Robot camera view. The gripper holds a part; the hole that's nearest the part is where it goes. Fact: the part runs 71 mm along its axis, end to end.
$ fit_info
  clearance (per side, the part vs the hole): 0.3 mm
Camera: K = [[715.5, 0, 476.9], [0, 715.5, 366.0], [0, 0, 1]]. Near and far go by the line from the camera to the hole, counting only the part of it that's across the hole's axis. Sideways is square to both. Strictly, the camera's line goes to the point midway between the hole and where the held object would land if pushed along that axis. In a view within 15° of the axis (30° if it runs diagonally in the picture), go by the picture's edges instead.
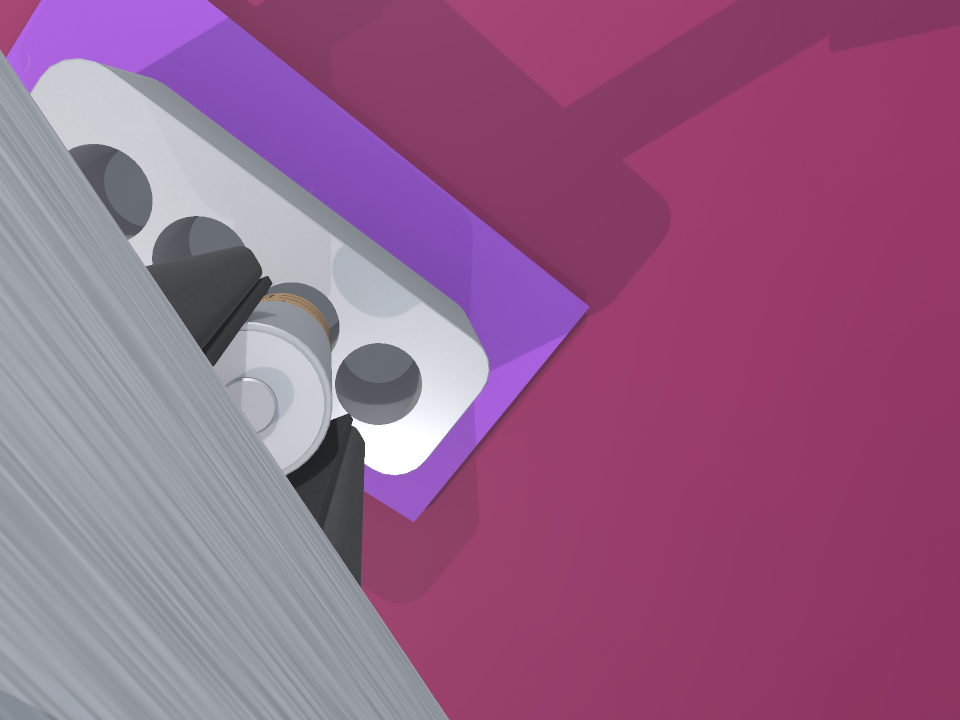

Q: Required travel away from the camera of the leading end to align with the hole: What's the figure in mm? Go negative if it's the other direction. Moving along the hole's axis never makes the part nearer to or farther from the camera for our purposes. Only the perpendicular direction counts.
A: 0.2
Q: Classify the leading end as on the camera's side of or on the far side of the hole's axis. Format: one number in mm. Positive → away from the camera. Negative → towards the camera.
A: -0.2
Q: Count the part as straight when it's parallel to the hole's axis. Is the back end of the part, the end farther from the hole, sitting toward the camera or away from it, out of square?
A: Toward the camera
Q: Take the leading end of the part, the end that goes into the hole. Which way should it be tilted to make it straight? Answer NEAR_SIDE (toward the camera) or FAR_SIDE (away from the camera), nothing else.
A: NEAR_SIDE
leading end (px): [282, 340]
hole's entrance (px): [293, 326]
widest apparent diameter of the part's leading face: 98 px
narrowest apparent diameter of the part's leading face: 94 px
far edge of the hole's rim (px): [275, 365]
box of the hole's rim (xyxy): [247, 282, 339, 369]
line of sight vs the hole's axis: 15°
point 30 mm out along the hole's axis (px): [277, 362]
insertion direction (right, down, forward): [-0.13, -0.29, 0.95]
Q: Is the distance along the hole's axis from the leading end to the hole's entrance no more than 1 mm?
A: no
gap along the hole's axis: 15.0 mm
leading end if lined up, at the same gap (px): [286, 343]
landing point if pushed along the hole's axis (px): [290, 324]
